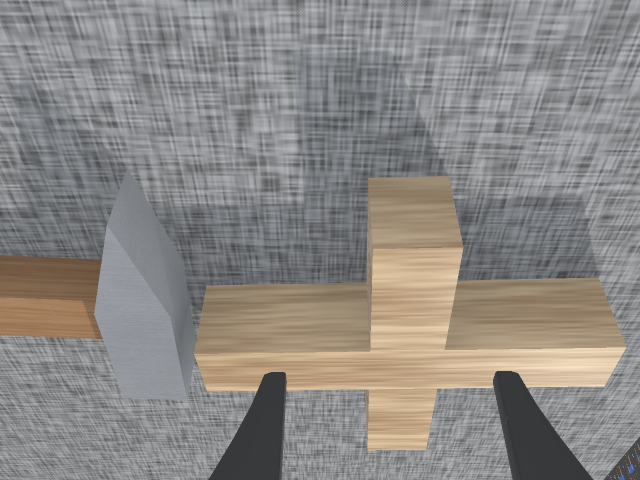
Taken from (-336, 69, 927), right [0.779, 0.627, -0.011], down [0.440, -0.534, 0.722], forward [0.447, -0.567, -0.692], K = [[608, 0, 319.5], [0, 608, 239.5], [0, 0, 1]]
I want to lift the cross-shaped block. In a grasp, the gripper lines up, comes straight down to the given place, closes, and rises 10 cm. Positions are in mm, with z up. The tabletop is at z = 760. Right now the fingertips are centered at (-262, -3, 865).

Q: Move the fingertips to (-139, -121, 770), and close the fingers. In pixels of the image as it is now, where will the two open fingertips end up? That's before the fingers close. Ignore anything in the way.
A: (351, 390) and (432, 389)

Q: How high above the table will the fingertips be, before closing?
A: 10 mm

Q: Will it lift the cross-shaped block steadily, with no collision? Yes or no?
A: Yes

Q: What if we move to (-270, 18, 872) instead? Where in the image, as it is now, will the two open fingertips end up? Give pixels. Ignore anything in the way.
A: (323, 346) and (578, 344)

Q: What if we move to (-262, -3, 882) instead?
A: (281, 464) and (512, 463)
